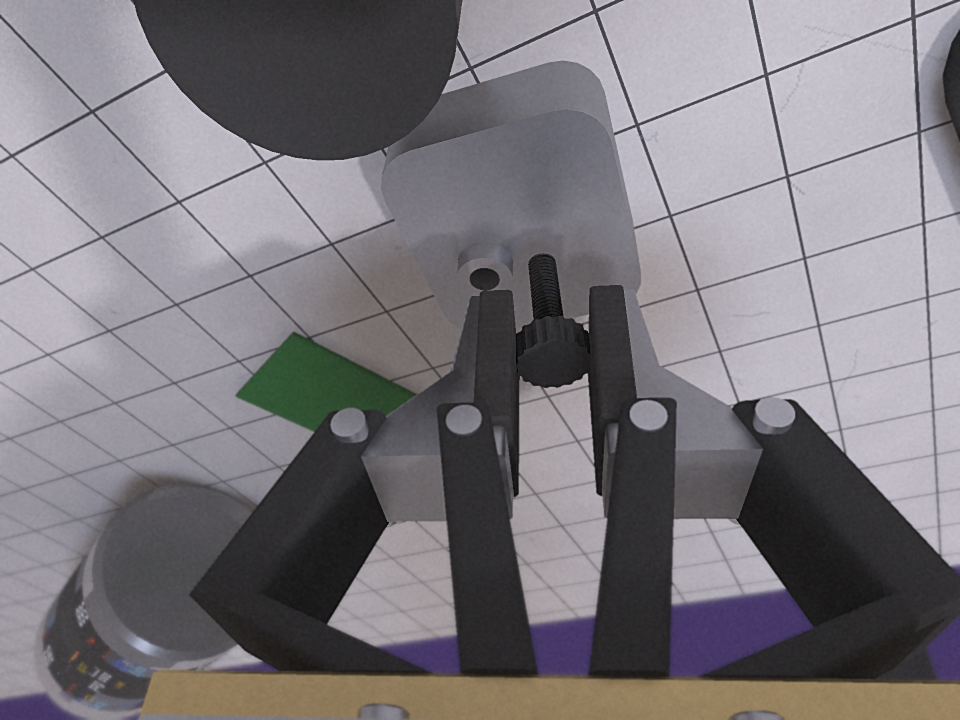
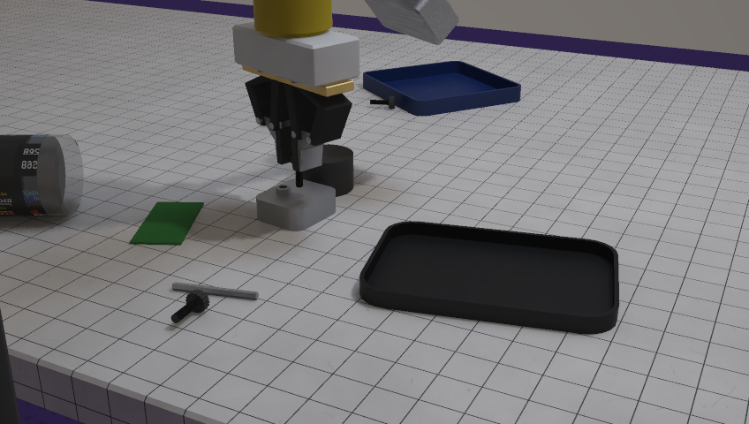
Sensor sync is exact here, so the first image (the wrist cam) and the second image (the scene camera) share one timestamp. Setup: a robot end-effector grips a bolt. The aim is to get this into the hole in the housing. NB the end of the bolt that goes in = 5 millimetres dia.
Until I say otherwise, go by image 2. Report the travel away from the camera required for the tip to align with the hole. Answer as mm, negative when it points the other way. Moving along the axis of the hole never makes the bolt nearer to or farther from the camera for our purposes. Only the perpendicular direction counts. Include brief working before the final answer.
Image 2: tip at [299, 186], hole at [283, 186]
Image 1: tip at [542, 262], hole at [484, 279]
Let g be the gap along the axis, d the offset away from image 2's camera, and s the offset to the right in image 2
s ≈ 10.7 mm
In image 2 it looks 0.1 mm out along the axis: 0.93 g + 0.37 d = 0.1
In image 1 it looks 9.8 mm across the axis (right is positive): -0.87 d + 0.49 s = 9.8
Solving: g = 2.2 mm, d = -5.2 mm
=> +5.2
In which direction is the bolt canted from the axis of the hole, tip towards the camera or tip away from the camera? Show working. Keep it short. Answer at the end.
If it were straight, the bolt would be seen about 68° from end-on
It's seen about 64° from end-on
Its rear end leans 68 - 64 = 4° towards the camera, so its tip points away from the camera
=> away
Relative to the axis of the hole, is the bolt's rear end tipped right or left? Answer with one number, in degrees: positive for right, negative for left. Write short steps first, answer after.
Tip at [299, 186]
10 mm back along its center line: [299, 172]
If it were straight, that would be at [298, 171]
The difference has a component of 0.2 px right
At about 1.53 px/mm, that's 0.2 / 1.53 = 0.1 mm
Its rear end leans asin(0.1 / 10) = 1° that way, so its tip points left
=> +1
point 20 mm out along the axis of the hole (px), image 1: [480, 361]
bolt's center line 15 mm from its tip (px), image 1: [549, 327]
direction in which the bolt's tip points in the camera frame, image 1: [-0.02, -0.78, 0.63]
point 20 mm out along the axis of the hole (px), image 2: [282, 158]
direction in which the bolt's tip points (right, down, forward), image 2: [-0.02, 0.89, 0.46]
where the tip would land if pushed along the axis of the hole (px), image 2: [299, 189]
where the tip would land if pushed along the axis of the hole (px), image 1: [541, 254]
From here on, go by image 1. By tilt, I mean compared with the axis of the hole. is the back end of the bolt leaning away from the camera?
yes
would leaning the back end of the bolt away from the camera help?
no
